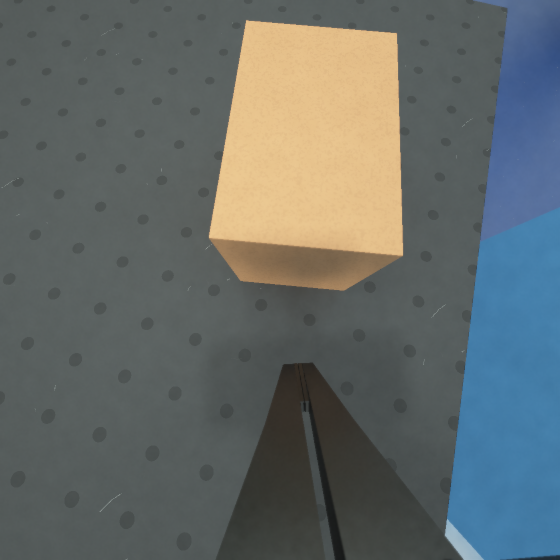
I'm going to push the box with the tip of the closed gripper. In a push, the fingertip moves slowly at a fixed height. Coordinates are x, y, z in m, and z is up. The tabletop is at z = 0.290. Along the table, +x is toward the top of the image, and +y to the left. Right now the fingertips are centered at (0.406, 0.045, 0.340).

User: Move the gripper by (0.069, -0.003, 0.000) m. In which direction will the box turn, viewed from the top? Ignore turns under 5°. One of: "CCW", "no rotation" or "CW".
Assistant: no rotation

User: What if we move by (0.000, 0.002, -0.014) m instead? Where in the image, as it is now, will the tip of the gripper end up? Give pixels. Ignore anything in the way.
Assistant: (292, 363)

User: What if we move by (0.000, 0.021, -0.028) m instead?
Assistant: (262, 360)

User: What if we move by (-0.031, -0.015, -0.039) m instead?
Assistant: (315, 406)

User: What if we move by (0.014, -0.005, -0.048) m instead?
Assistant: (298, 337)
